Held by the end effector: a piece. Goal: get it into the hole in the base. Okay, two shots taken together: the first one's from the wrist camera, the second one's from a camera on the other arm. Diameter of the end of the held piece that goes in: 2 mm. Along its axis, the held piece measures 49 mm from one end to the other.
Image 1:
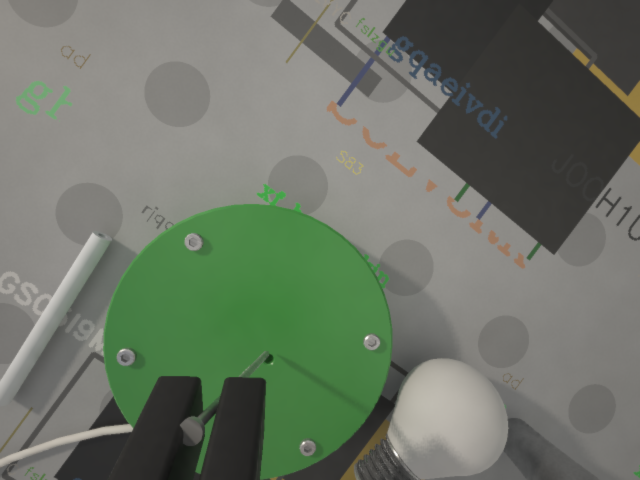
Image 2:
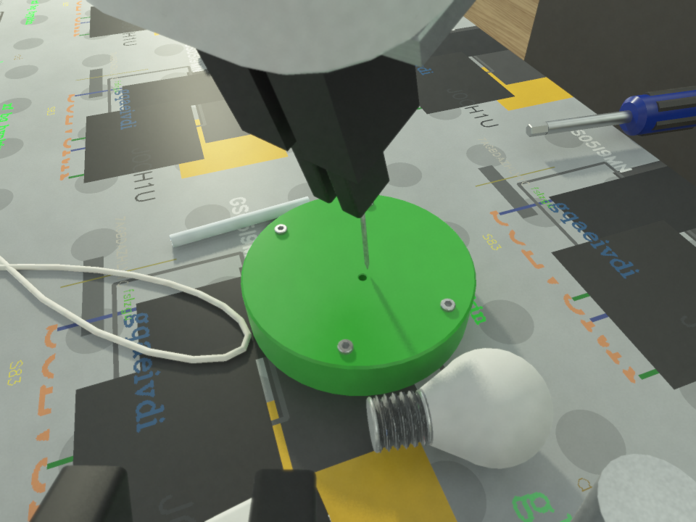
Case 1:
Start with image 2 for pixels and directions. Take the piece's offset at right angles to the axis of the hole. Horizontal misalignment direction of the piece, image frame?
right

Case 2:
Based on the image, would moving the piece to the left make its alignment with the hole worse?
No

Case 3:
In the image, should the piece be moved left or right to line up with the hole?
Left

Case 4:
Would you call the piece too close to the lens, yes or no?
No

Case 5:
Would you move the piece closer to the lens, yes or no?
Yes

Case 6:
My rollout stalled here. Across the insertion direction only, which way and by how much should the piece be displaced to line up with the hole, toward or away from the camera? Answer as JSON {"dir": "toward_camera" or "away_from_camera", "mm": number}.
{"dir": "toward_camera", "mm": 3}

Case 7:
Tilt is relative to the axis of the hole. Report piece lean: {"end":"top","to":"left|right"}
{"end":"top","to":"left"}

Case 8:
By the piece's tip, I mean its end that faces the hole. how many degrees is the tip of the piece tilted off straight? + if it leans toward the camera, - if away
+13.4°
